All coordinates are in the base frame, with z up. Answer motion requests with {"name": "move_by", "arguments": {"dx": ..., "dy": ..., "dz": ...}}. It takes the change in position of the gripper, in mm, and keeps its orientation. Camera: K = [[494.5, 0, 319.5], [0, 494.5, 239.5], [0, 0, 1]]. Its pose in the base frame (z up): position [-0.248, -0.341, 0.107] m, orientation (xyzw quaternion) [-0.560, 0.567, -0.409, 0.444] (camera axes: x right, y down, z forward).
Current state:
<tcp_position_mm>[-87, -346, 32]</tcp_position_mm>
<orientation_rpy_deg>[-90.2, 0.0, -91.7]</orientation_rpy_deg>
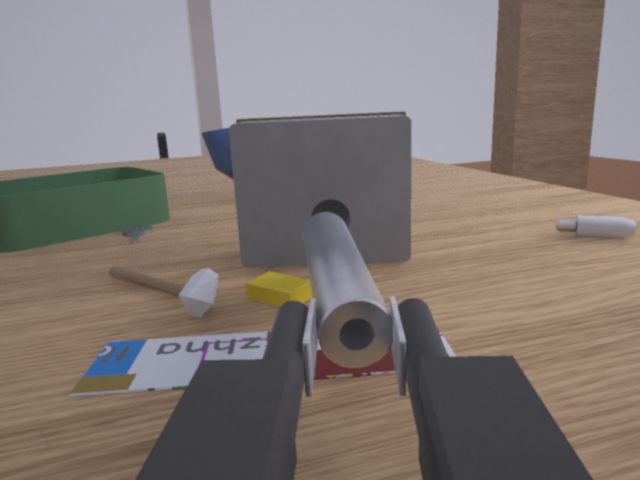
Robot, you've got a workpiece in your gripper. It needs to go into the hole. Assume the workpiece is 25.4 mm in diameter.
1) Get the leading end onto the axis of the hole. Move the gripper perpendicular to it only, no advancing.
{"name": "move_by", "arguments": {"dx": 0, "dy": -3, "dz": -1}}
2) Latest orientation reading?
[-90.2, 0.0, -91.7]
